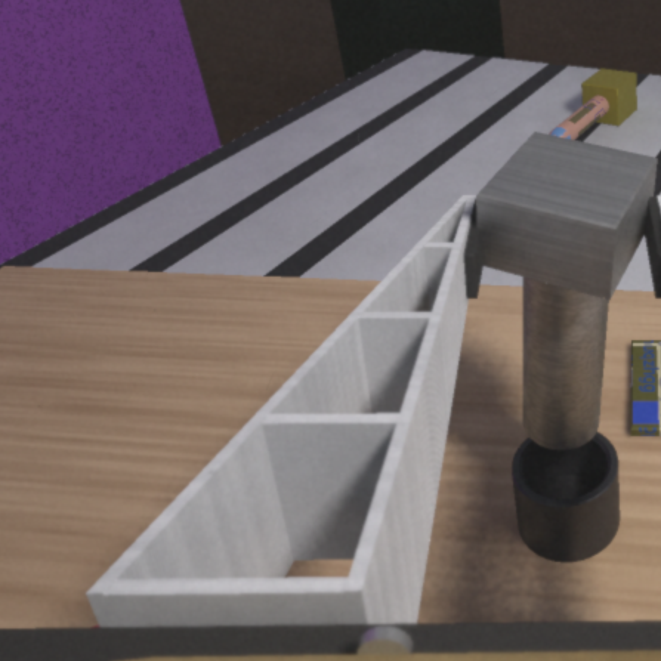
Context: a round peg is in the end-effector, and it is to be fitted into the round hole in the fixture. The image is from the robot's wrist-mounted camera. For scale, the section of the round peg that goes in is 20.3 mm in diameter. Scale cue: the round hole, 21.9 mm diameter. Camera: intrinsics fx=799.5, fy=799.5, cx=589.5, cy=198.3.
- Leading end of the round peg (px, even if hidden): (560, 423)
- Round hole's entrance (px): (564, 462)
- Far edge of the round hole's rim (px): (562, 431)
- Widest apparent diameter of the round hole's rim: 85 px
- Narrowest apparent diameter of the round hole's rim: 65 px
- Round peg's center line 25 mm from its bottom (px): (563, 353)
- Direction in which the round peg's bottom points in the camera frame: [-0.05, 0.84, 0.54]
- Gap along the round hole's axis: 4.1 mm
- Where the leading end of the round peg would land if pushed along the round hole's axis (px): (561, 434)
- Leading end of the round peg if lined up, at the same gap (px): (564, 450)
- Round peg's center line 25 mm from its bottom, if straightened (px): (555, 348)
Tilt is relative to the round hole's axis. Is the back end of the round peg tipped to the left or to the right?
right
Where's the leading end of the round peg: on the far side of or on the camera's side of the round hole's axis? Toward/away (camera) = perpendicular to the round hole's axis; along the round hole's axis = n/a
Far side
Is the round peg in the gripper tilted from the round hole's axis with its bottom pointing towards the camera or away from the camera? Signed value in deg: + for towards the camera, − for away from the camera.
-4.5
